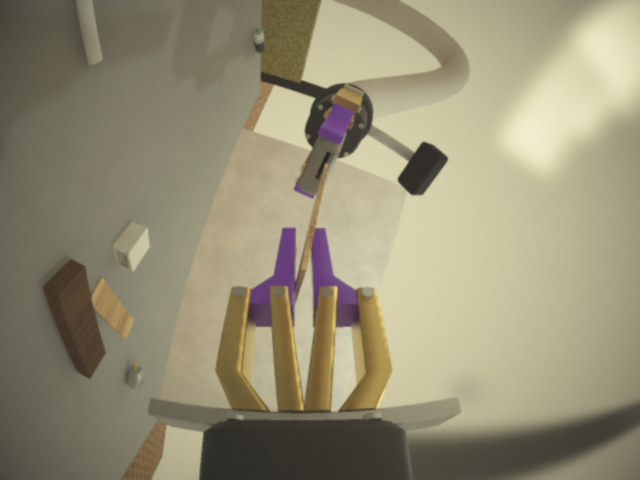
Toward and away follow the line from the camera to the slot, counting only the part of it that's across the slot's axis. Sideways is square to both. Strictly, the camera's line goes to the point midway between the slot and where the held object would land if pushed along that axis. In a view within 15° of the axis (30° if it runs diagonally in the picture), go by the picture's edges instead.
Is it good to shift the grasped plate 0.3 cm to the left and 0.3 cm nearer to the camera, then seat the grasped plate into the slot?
No. Tilt the grasped plate's back end 4 deg to the left, pivoting on its tip. Turn it 8 deg clockwise, as seen from its back end. Then make that move, and push it straight in.
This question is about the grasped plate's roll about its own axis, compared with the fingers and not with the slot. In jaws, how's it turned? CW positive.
+12°
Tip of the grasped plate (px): (322, 177)
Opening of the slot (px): (322, 166)
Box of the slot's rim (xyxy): [314, 151, 331, 180]
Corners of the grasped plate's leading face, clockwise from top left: (325, 163), (328, 164), (320, 191), (317, 190)
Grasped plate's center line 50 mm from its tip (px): (313, 220)
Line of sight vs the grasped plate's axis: 27 deg
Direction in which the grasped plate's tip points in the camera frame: [0.11, -0.63, 0.77]
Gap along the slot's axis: 1.0 cm
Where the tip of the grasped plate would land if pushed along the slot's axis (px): (325, 171)
